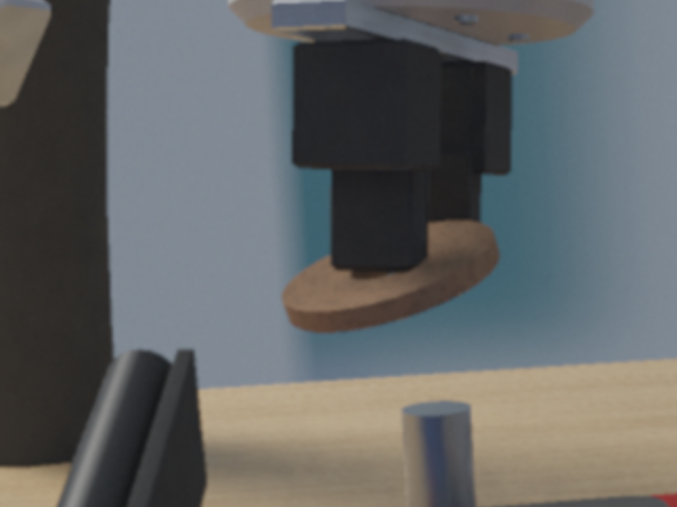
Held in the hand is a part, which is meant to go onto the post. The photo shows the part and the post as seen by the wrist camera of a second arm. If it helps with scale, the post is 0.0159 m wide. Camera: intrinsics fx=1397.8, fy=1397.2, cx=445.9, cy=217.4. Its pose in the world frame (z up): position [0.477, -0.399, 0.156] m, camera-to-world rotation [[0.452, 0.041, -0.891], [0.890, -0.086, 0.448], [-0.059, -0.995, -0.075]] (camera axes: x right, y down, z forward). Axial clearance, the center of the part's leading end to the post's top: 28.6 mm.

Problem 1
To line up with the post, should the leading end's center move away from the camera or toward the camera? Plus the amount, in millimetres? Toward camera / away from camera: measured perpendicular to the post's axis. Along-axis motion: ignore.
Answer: Can't tell exactly from this view: probably between 3.0 mm toward and 7.0 mm away. A closer look or another angle would help.

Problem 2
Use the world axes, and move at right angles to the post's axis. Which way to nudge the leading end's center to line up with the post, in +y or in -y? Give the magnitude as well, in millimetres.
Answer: +y, 7.3 mm

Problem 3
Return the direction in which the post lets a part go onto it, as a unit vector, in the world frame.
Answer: [0.00, 0.00, -1.00]

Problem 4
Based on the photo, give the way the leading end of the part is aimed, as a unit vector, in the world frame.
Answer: [-0.07, 0.29, -0.95]

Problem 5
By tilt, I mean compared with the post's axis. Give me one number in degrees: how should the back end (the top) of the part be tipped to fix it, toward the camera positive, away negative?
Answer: -11.2°

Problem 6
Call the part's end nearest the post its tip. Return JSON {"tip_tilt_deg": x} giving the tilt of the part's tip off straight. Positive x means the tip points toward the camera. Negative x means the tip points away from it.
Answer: {"tip_tilt_deg": -11.2}

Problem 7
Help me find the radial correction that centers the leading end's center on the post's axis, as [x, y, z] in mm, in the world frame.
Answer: [2.5, 7.3, 0.0]
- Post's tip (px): [436, 408]
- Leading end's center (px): [394, 284]
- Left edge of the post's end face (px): [400, 410]
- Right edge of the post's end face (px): [471, 405]
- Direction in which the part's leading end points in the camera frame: [0.28, 0.92, 0.27]
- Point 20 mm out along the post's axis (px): [430, 320]
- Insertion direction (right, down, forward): [0.06, 1.00, 0.08]
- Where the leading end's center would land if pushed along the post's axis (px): [402, 411]
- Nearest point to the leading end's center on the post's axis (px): [428, 282]
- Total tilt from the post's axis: 17.3°
